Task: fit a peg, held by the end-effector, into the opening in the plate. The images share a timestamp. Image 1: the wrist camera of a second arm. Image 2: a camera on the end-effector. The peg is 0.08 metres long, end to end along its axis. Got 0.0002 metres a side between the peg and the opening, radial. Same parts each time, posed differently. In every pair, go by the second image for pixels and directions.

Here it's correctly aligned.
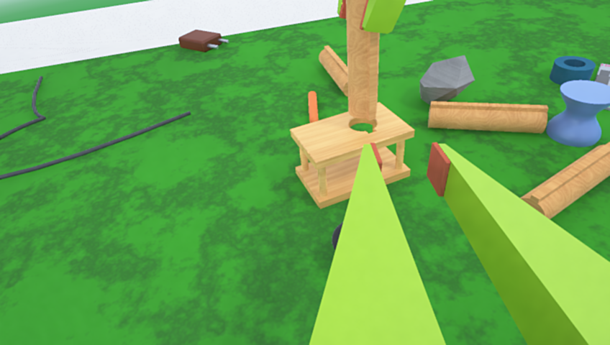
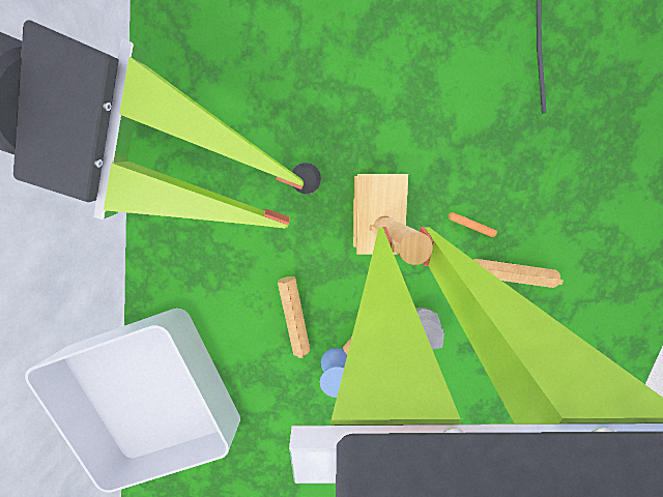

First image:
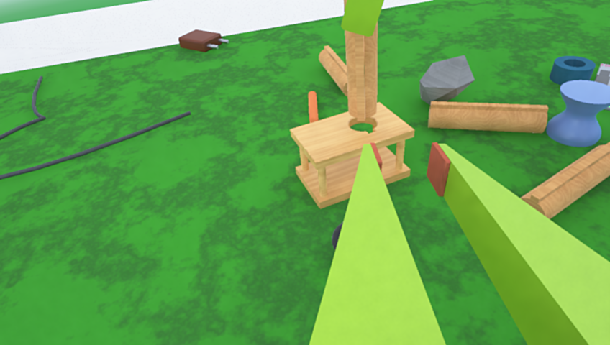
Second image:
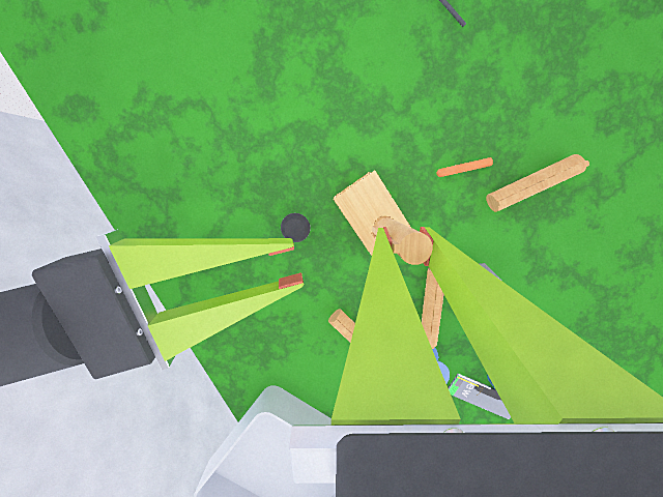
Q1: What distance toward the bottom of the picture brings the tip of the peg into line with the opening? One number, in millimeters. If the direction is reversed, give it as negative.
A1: 0.0
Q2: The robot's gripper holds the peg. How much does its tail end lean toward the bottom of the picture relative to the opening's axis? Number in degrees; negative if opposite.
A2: -1
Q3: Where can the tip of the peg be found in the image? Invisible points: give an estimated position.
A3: [386, 228]
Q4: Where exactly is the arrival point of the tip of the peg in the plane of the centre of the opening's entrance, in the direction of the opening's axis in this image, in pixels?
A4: [384, 226]
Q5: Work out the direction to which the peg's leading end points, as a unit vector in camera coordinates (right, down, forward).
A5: [-0.01, -0.21, 0.98]
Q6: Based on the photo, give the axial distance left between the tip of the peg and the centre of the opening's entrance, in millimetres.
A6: 9.1 mm

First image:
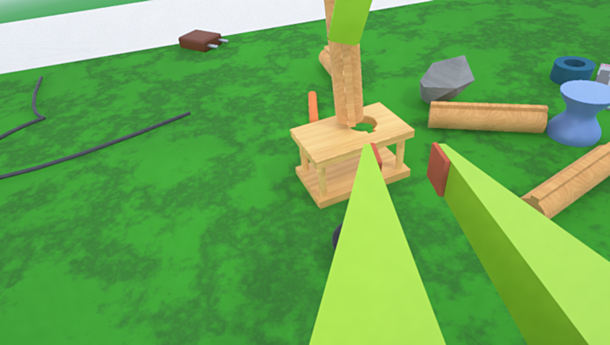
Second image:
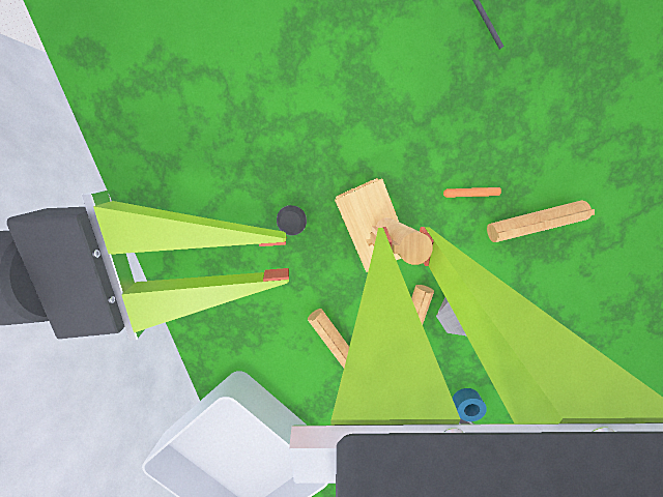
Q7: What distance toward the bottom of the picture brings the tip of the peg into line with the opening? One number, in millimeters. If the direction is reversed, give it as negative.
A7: 8.0
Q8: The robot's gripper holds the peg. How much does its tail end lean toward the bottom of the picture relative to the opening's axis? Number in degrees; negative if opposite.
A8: -3
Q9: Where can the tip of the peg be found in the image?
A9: [386, 228]
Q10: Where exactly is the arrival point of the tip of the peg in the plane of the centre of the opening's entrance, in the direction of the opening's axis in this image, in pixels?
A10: [386, 228]
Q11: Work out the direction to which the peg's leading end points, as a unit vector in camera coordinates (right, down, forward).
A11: [-0.01, -0.21, 0.98]
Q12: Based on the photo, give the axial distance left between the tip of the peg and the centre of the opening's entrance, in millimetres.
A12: 2.4 mm

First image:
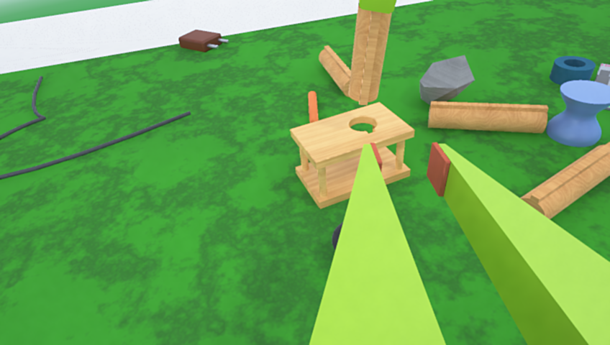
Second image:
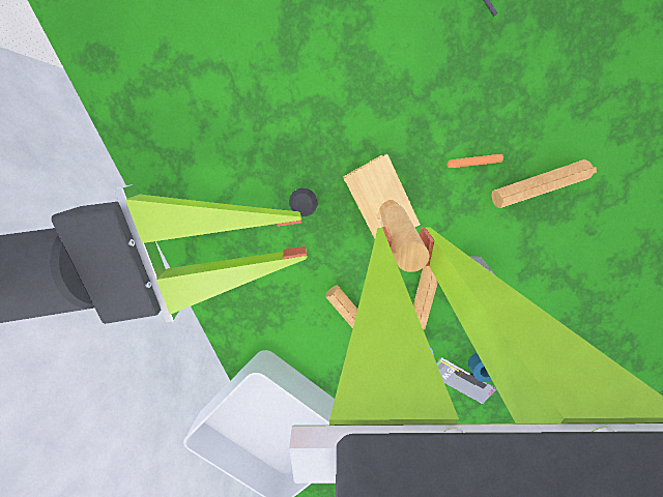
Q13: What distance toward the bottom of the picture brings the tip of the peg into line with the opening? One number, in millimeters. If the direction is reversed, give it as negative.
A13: -0.1
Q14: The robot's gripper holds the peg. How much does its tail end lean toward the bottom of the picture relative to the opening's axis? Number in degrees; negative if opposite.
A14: 7
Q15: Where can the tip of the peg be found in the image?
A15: [394, 215]
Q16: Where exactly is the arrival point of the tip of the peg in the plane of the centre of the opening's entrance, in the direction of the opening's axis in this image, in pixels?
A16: [390, 210]
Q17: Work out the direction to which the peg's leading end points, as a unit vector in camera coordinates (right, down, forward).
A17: [0.08, -0.40, 0.91]
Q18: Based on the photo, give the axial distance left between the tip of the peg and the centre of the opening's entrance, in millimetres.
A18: 20.7 mm

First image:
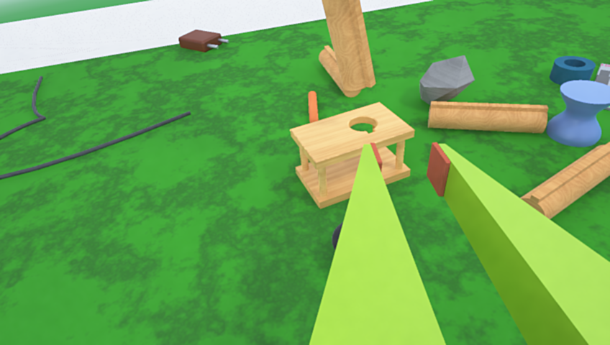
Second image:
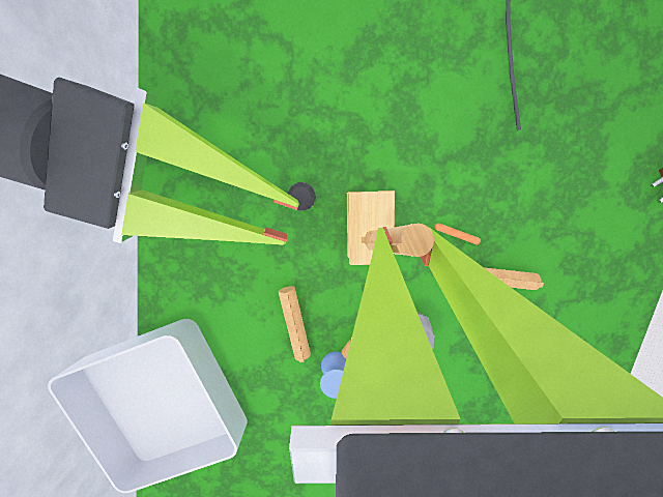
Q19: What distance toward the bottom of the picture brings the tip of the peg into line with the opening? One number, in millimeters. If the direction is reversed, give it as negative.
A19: 3.7
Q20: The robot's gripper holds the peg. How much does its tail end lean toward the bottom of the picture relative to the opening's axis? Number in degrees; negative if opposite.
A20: -10
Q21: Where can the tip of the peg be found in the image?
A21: [380, 241]
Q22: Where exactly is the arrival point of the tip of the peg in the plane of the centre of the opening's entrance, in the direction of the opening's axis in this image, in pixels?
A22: [374, 235]
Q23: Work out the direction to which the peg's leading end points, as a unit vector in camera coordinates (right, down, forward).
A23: [-0.08, -0.02, 1.00]
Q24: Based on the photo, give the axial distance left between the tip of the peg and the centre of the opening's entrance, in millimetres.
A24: 29.5 mm
